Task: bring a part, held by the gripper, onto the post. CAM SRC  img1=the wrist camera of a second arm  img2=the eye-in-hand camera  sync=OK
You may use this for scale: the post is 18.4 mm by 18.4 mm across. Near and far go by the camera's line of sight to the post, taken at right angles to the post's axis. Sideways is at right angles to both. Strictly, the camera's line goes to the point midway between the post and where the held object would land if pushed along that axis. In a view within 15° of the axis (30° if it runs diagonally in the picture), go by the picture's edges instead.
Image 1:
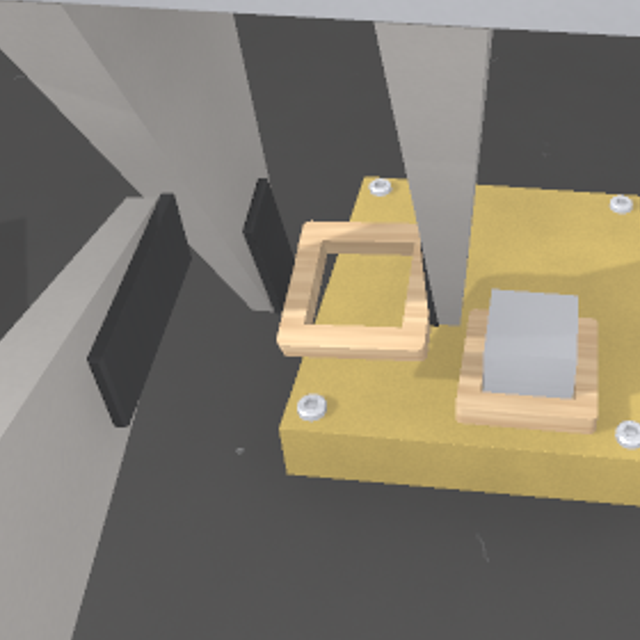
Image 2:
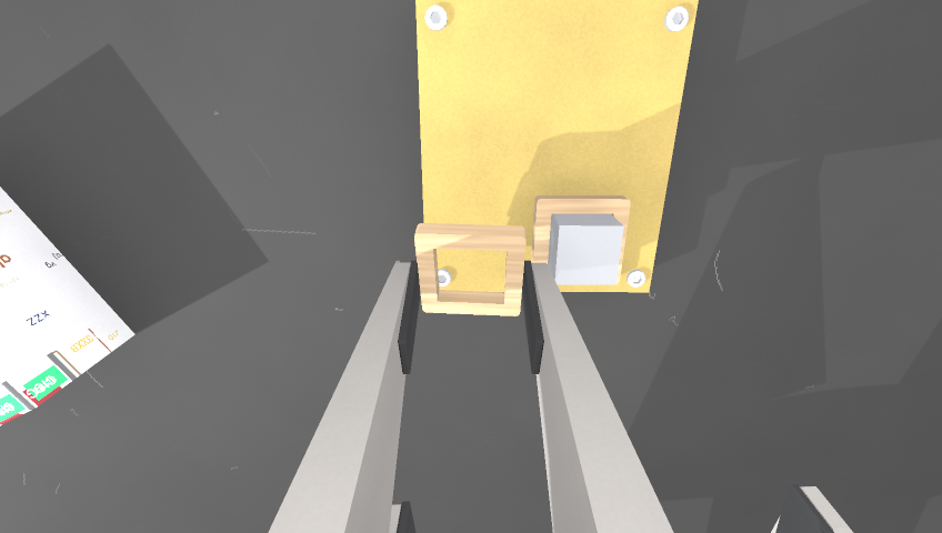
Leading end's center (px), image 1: (365, 295)
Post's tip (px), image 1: (532, 323)
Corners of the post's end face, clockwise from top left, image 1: (491, 289), (578, 295), (577, 359), (483, 352)
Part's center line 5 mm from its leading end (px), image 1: (360, 282)
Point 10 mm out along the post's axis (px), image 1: (535, 286)
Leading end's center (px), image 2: (471, 266)
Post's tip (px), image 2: (588, 255)
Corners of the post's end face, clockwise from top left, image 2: (559, 225), (624, 225), (615, 284), (554, 284)
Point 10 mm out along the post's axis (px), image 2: (597, 268)
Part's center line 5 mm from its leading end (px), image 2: (470, 277)
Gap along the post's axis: 5.3 mm
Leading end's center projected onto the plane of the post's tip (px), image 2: (471, 259)
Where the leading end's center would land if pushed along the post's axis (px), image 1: (366, 313)
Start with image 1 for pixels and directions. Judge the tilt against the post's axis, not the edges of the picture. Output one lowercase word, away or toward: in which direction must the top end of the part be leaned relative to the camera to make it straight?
away
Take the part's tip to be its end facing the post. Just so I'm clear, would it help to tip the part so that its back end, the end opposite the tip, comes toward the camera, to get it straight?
No
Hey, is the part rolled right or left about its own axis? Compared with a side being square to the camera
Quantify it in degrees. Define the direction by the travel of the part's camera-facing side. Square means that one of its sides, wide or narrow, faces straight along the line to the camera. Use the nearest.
26° left
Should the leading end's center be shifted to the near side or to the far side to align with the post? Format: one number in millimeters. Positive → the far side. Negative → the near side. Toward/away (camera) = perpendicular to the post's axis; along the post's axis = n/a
-3.2
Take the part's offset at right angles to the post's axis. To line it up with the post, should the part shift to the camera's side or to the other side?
the camera's side
